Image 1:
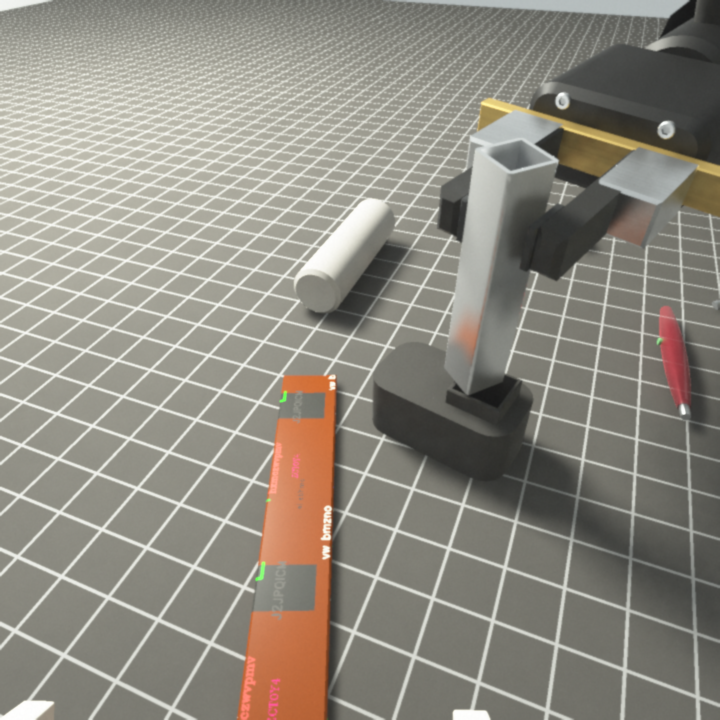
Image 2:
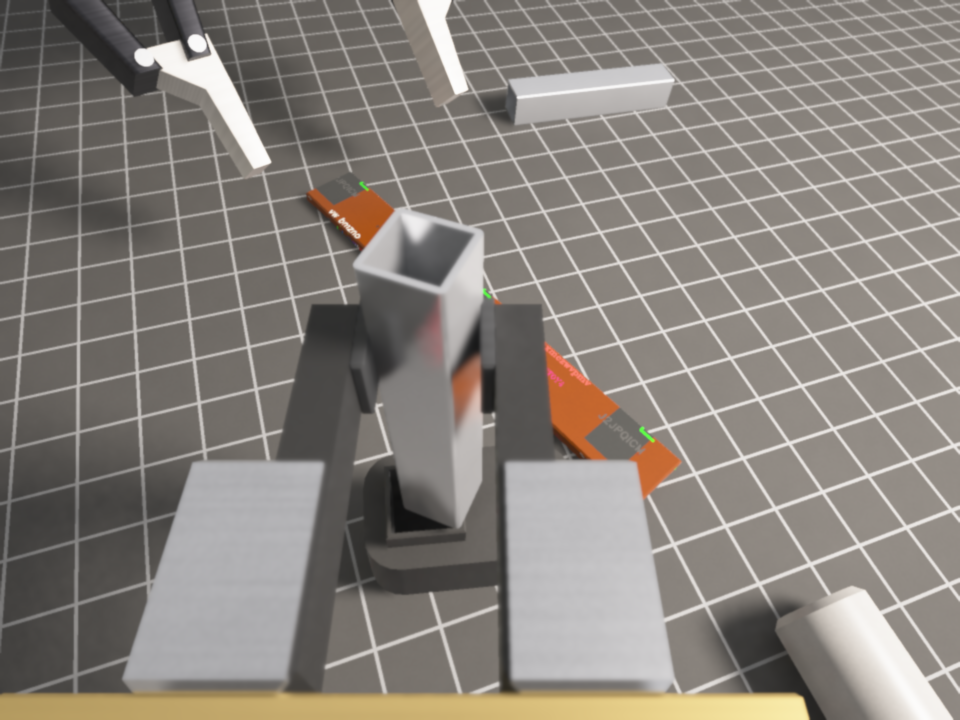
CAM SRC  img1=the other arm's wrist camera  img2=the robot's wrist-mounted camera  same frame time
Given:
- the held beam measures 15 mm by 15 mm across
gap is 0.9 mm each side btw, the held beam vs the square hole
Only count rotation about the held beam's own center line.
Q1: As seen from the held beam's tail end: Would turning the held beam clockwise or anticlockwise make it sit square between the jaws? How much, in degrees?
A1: anticlockwise, 23°
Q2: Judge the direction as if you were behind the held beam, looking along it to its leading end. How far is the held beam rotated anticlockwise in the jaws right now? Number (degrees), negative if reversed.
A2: -23
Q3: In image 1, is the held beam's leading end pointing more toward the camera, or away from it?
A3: away
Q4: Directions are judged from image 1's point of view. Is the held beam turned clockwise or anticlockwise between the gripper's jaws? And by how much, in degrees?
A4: clockwise, 23°
